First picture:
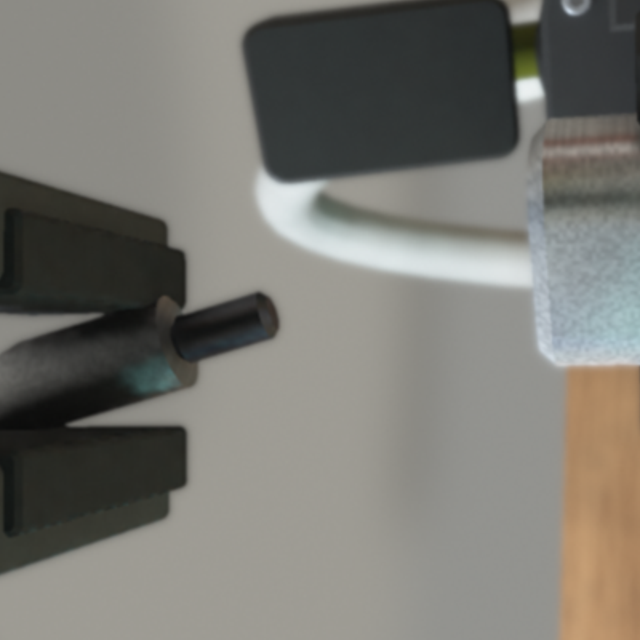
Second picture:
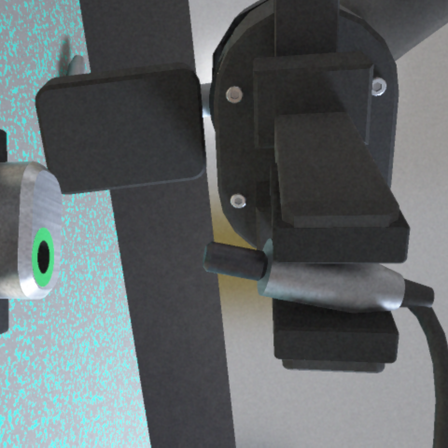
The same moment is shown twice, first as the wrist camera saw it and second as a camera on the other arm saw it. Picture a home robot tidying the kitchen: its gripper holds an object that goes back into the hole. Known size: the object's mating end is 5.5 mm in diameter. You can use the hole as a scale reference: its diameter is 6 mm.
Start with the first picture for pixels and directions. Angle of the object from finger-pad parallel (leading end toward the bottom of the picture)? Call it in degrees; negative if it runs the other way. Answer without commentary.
-15

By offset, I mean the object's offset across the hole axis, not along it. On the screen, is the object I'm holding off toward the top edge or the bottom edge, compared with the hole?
bottom

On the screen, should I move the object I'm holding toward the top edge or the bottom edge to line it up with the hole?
top

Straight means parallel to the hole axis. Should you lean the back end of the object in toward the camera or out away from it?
away

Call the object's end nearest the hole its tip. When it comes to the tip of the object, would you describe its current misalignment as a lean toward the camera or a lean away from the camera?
Away

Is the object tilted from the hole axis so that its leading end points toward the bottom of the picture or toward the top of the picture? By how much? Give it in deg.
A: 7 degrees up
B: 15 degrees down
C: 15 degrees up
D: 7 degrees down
C

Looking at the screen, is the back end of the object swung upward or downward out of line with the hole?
downward

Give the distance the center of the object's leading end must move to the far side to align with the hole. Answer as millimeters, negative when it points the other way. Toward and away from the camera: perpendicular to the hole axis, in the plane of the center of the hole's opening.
5.9

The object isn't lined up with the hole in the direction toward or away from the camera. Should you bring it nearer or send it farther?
Farther
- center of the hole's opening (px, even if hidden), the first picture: (540, 280)
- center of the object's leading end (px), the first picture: (273, 312)
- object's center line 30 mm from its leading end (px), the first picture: (18, 390)
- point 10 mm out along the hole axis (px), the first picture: (448, 283)
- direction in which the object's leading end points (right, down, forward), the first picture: [0.95, -0.28, -0.10]
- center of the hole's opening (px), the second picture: (43, 257)
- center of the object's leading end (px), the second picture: (204, 255)
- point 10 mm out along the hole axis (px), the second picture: (97, 256)
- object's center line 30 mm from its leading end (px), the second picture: (368, 286)
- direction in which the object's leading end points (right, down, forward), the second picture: [-0.98, -0.19, 0.01]
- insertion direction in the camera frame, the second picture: [-0.98, 0.02, 0.19]
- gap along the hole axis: 28.1 mm
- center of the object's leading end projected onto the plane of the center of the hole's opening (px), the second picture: (56, 256)
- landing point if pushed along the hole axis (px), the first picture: (536, 304)

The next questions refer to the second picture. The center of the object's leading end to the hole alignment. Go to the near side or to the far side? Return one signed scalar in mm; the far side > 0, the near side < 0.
-6.4

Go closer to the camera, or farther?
Closer.

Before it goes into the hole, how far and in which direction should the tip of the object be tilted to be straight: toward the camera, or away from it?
12° away from the camera

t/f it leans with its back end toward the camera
false
